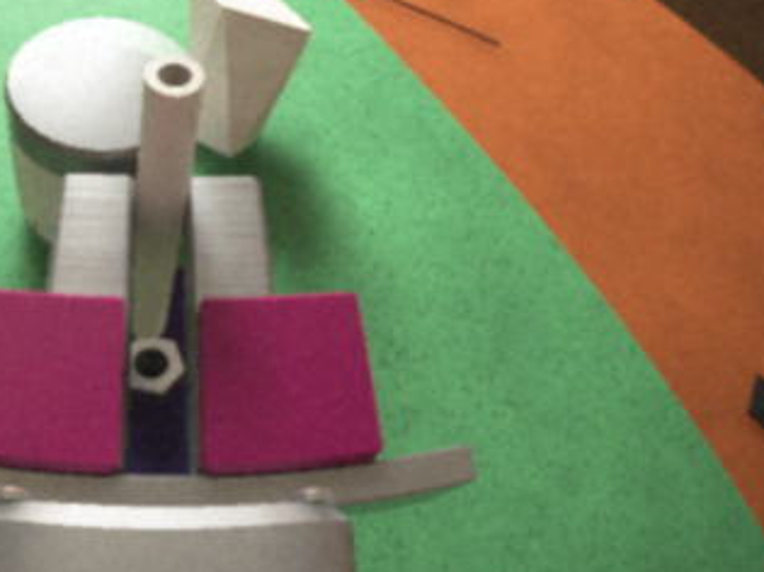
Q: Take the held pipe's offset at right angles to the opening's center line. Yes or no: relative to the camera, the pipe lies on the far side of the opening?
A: Yes
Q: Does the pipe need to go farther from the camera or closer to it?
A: Closer to the camera, by 3.5 mm.
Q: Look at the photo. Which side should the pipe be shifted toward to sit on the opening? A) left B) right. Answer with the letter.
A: B
